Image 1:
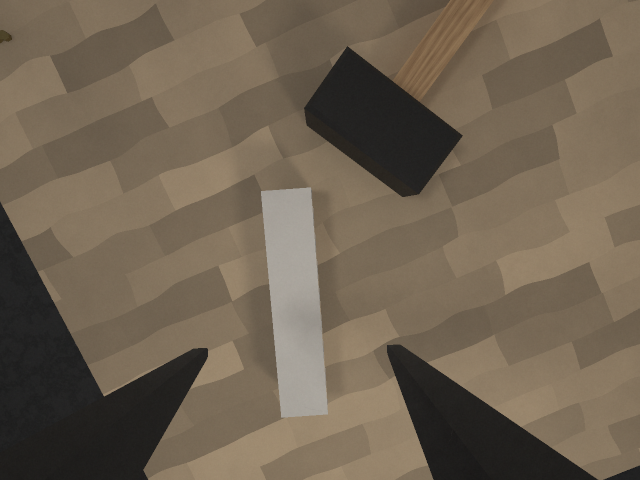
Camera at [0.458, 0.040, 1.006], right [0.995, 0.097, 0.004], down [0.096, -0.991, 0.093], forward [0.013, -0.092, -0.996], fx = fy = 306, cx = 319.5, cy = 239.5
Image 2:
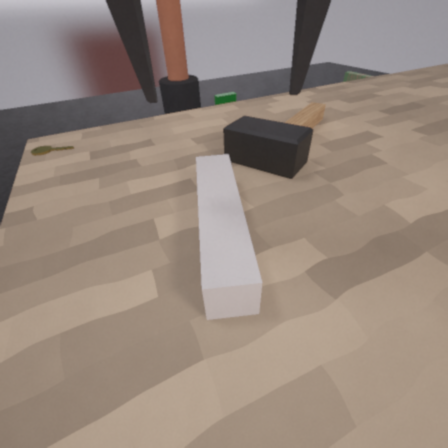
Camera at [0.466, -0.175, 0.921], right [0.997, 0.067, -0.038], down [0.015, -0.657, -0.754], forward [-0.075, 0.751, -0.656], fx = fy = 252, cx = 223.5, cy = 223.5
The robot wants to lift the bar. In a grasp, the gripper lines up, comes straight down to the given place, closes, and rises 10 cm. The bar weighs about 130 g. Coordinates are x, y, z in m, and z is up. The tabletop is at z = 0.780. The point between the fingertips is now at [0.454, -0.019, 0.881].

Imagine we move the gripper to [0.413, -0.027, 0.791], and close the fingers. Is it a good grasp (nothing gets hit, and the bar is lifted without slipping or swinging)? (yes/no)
no
